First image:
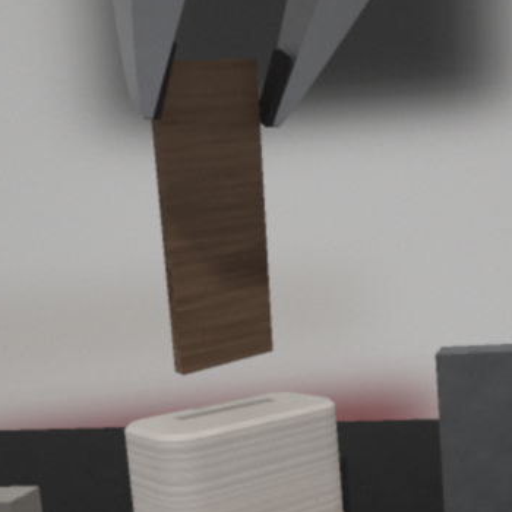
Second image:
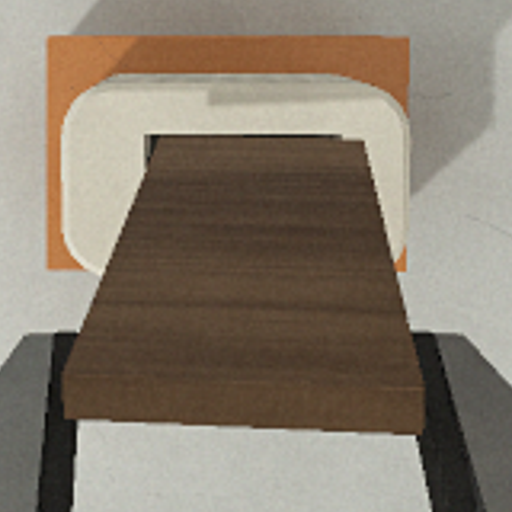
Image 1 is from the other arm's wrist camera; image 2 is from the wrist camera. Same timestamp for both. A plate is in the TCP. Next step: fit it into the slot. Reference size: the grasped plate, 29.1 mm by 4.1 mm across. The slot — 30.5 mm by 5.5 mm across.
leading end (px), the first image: x=225, y=361
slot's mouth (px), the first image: x=226, y=408
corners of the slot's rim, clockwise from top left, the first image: x=171, y=418, x=266, y=398, x=277, y=400, x=182, y=420
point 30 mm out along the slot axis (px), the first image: x=216, y=298
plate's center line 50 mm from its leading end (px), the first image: x=211, y=174
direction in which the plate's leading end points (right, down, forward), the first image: [0.03, 0.95, 0.32]
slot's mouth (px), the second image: x=242, y=151
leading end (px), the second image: x=261, y=150
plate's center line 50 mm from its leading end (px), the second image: x=250, y=278
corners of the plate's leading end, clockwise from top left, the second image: x=160, y=134, x=363, y=138, x=362, y=166, x=160, y=162
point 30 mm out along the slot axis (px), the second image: x=253, y=175
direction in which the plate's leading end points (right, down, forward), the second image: [0.11, -0.21, 0.97]
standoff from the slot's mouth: 12.6 mm
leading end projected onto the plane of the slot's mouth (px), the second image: x=255, y=142
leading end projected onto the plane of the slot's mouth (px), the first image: x=229, y=406
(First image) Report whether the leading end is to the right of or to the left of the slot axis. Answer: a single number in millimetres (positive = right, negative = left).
+0.9
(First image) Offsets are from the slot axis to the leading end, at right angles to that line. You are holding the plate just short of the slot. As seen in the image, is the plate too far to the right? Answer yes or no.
Yes
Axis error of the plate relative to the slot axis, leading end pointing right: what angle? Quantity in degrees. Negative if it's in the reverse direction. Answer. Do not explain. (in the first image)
-1
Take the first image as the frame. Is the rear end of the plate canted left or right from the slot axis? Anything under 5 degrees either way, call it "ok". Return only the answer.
ok
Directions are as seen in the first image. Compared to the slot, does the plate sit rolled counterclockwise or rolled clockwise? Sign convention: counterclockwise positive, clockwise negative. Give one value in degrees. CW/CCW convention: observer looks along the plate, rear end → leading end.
0
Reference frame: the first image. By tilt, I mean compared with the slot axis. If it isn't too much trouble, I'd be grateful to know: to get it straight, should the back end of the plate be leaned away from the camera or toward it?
Away
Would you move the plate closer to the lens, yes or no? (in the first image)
Yes
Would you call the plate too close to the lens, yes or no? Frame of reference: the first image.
No
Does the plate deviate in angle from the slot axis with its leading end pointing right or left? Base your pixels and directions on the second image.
right
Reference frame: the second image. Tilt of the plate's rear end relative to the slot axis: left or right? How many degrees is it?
left, 5 degrees
